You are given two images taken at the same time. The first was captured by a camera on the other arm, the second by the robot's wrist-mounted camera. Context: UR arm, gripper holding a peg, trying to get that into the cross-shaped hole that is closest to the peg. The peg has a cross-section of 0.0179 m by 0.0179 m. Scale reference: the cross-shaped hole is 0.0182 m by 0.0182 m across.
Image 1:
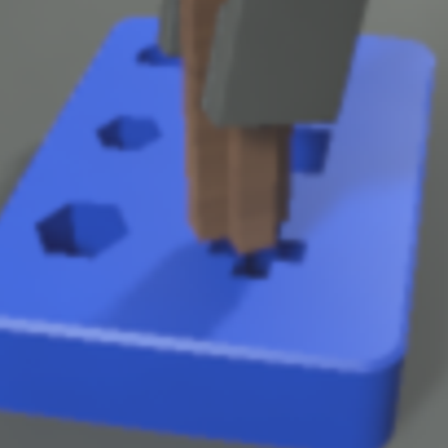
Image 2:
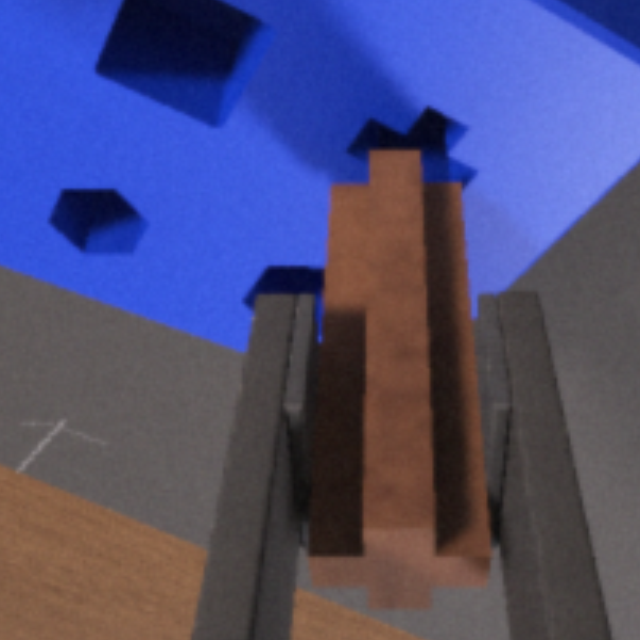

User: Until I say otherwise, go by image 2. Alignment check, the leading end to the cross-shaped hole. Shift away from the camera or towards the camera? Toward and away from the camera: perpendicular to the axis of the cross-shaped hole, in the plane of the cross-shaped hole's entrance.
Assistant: Towards
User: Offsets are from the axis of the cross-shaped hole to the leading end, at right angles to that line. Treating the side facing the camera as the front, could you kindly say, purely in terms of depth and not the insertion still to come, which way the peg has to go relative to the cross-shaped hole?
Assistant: Toward the front
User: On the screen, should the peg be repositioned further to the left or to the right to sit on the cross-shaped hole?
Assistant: It should be repositioned further to the right.
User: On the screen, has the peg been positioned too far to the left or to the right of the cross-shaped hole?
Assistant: It has been positioned too far to the left.
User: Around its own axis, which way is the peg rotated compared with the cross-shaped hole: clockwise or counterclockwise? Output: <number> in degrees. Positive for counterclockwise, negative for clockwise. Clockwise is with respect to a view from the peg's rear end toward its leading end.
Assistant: +32
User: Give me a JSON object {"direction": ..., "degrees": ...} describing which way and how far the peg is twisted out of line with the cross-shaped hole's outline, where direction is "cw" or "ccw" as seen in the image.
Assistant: {"direction": "ccw", "degrees": 32}
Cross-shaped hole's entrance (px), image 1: x=257, y=247
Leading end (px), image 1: x=238, y=221
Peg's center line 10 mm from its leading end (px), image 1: x=238, y=177
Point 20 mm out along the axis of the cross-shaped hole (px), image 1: x=258, y=157
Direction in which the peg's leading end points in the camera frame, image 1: [-0.06, 0.72, 0.70]
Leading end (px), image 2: x=395, y=201
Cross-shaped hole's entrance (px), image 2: x=412, y=162
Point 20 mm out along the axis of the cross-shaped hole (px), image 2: x=415, y=263
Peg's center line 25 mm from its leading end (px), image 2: x=397, y=339
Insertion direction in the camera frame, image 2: [0.01, -0.75, 0.66]
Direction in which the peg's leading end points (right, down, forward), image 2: [0.01, -0.75, 0.66]
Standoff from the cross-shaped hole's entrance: 5 mm
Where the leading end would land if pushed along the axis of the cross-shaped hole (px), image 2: x=395, y=177
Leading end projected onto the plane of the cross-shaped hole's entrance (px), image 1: x=238, y=243
